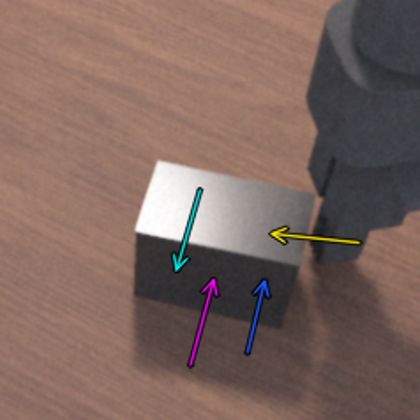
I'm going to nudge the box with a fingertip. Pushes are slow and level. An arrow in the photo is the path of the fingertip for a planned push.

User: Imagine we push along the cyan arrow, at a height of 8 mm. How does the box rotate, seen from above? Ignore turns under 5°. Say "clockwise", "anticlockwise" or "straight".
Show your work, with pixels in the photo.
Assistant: The push goes from (200, 189) to (176, 269).
In the photo, it goes mostly down.
The center of mass is at (220, 247). Projected to the push's height, it's at (216, 268).
The push's line passes left of the center of mass.
Pushing down, left of the center of mass, turns it counterclockwise.
Answer: anticlockwise
